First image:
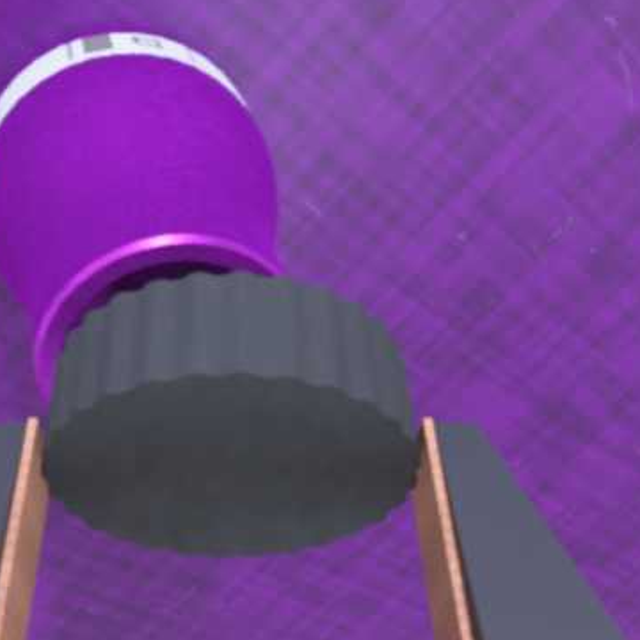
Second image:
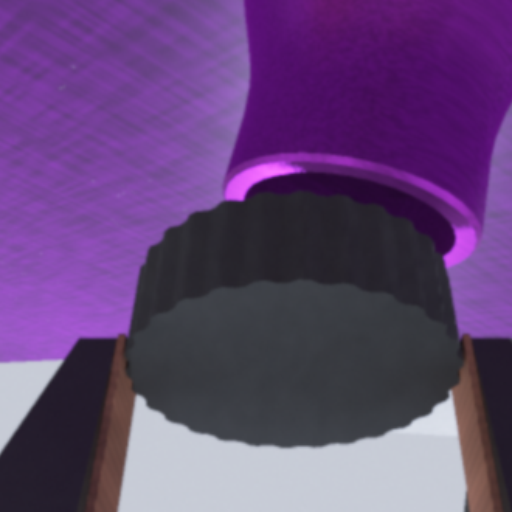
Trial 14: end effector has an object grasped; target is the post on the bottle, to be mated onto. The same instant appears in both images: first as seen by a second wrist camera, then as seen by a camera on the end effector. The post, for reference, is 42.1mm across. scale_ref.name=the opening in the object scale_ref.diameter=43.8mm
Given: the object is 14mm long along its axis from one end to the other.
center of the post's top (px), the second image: (347, 224)
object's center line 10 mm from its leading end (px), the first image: (230, 448)
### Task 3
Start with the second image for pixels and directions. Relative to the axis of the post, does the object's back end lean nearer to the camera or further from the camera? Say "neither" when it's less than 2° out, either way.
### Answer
nearer
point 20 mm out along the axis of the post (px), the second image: (322, 345)
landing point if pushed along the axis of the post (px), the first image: (213, 334)
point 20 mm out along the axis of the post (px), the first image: (199, 448)
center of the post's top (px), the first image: (174, 357)
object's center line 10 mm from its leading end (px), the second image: (293, 350)
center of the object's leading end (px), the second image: (293, 293)
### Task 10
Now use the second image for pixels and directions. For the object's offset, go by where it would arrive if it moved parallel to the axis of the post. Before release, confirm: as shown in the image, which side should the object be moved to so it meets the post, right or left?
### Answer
Right
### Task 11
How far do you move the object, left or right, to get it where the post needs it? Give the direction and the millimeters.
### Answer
6 mm right
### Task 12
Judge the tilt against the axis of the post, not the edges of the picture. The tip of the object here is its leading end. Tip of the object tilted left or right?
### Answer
Left
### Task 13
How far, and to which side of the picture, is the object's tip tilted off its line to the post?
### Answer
11° to the left
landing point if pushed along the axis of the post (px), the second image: (309, 224)
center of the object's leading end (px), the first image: (230, 384)
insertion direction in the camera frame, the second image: [0.22, -0.87, 0.45]
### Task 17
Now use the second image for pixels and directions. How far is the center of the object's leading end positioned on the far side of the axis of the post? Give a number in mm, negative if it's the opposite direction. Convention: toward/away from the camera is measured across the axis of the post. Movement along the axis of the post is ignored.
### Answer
4
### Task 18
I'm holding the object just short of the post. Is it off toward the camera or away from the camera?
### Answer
It's off away from the camera.
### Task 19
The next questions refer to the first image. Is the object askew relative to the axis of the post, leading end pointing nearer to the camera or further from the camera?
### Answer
nearer
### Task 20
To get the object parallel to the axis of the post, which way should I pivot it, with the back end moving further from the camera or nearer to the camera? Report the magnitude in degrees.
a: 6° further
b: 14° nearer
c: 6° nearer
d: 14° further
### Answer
b
